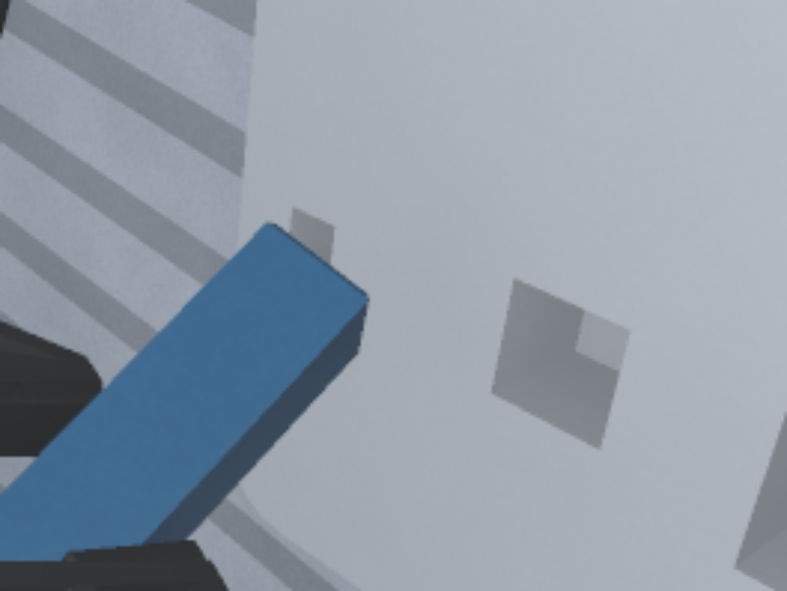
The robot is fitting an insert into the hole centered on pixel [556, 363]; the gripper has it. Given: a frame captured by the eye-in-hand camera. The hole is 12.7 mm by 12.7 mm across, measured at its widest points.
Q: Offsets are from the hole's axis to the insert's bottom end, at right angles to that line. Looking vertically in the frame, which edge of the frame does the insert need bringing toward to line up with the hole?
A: The bottom edge
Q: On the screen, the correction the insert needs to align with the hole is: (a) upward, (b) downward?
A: (b) downward
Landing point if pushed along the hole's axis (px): (435, 240)
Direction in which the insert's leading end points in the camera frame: [0.67, -0.70, 0.25]
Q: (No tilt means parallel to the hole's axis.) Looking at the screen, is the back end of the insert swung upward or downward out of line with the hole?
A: downward
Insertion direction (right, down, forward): [0.75, -0.31, 0.59]
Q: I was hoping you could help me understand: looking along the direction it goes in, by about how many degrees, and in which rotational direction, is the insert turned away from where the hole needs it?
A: 23° clockwise
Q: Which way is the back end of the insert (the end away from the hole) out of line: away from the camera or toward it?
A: Away from the camera
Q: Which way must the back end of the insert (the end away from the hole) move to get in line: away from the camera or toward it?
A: Toward it
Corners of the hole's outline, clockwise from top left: (513, 277), (630, 330), (600, 450), (490, 393)
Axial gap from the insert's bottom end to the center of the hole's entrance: 16.6 mm
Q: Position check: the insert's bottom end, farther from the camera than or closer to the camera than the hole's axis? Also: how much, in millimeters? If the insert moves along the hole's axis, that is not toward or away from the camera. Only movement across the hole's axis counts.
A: Farther, 7.5 mm
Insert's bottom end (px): (318, 284)
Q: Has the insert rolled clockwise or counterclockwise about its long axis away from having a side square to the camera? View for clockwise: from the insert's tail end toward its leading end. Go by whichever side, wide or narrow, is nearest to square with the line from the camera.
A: Counterclockwise
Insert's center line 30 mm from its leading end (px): (91, 524)
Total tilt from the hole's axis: 30°
